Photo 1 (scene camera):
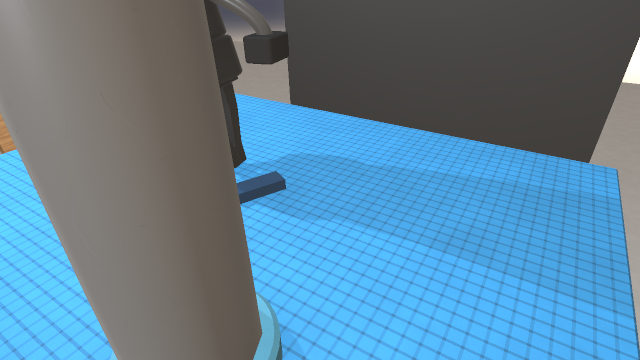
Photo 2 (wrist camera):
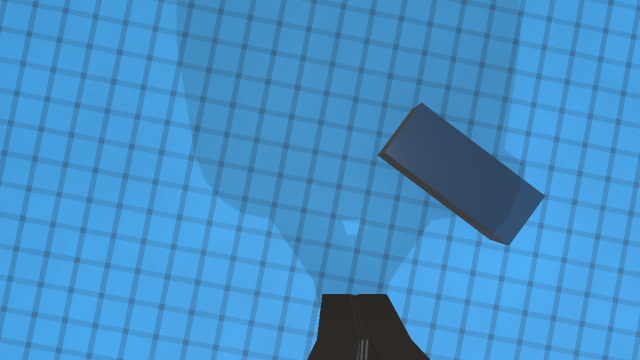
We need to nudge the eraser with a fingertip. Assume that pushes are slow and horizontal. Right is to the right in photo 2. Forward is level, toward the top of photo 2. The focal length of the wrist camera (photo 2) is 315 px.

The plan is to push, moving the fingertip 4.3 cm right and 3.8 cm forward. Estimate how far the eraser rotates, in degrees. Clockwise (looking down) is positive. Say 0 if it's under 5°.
-33
